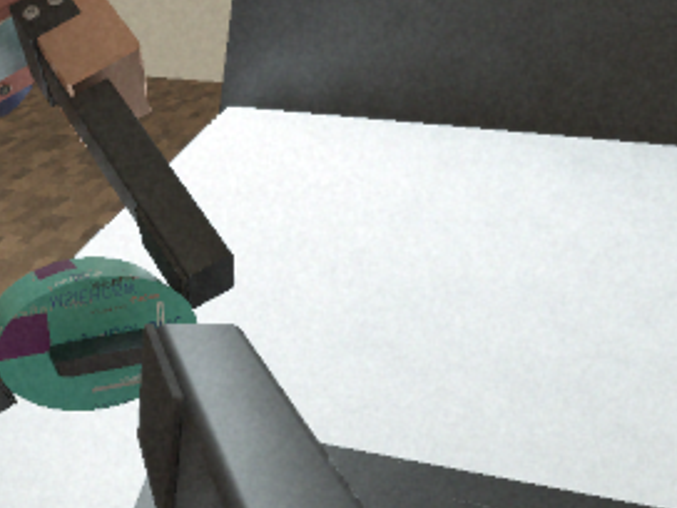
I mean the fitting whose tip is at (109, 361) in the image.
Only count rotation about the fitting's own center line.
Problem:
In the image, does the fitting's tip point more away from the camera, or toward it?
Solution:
Toward
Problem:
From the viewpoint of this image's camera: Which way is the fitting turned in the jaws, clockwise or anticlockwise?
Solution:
Clockwise
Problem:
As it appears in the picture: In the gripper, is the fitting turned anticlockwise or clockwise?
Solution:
Clockwise
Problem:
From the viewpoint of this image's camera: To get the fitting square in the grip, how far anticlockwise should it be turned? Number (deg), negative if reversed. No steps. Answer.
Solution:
19
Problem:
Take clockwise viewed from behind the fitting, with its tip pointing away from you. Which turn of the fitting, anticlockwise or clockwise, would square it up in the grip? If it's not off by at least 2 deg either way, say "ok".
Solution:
Clockwise
